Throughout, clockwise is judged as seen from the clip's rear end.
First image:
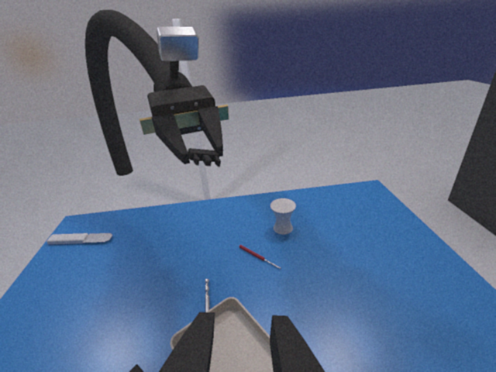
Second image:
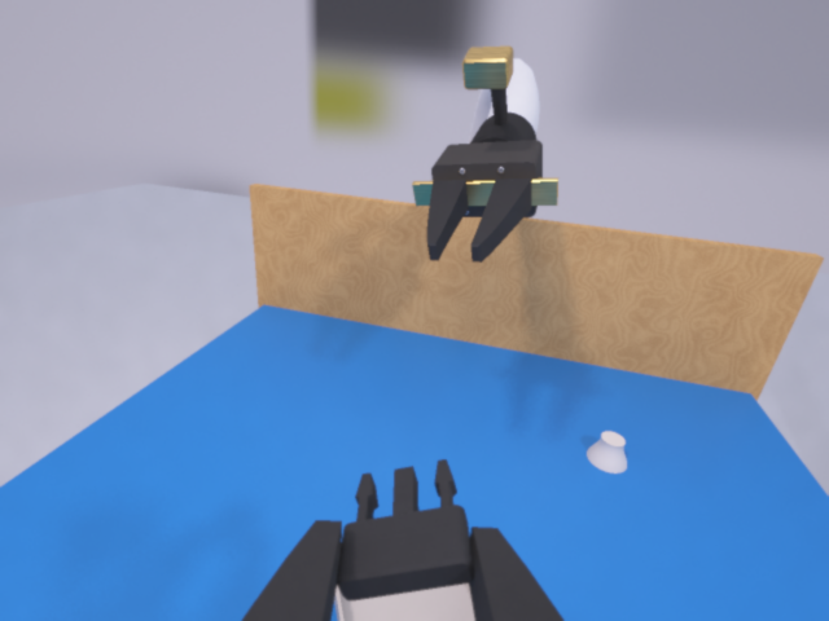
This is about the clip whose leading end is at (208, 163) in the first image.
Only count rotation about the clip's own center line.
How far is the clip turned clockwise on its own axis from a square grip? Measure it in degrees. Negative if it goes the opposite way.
-17
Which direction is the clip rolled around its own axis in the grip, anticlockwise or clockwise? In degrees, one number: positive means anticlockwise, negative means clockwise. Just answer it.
17
